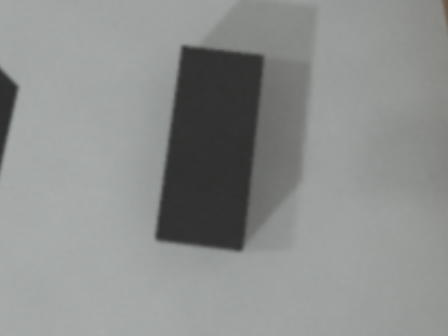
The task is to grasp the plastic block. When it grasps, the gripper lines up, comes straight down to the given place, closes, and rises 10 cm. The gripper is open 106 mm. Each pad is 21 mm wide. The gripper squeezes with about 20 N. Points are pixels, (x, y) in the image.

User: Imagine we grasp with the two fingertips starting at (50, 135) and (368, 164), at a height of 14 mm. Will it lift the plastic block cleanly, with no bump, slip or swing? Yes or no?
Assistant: Yes
